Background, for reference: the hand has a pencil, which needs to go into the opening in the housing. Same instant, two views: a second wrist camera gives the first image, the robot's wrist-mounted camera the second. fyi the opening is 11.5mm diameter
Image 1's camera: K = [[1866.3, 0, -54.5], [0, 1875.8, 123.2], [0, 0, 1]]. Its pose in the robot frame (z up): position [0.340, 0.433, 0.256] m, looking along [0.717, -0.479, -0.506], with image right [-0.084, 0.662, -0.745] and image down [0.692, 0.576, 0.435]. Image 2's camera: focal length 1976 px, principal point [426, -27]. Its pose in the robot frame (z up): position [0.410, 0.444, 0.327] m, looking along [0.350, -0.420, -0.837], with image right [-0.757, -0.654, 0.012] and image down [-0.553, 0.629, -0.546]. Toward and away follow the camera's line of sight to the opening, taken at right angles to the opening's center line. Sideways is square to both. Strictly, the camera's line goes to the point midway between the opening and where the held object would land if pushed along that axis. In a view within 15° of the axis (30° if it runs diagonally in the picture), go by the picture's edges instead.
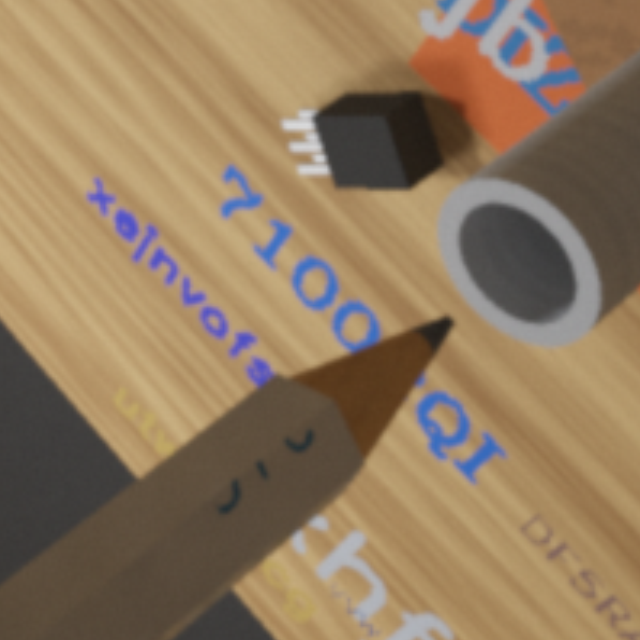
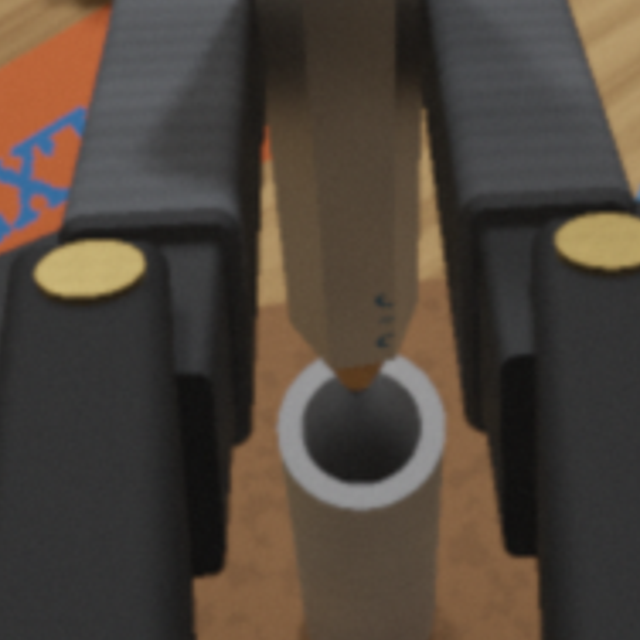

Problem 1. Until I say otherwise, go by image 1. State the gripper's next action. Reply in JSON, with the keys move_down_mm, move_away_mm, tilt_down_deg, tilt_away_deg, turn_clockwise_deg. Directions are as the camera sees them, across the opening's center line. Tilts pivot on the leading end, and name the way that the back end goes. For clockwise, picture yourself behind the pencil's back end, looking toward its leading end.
{"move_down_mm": -0.2, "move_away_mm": 0.0, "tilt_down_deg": 0, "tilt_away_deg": 0, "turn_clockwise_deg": 0}
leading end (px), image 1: [449, 320]
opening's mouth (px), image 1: [516, 263]
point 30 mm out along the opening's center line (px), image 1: [281, 452]
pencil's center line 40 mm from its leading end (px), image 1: [103, 600]
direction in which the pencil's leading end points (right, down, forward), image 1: [0.74, -0.43, 0.51]
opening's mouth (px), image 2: [361, 426]
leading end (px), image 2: [357, 390]
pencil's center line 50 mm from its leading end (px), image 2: [345, 125]
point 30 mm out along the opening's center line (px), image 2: [355, 296]
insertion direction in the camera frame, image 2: [-0.01, 0.55, 0.84]
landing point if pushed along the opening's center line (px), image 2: [359, 427]
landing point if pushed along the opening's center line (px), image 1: [517, 265]
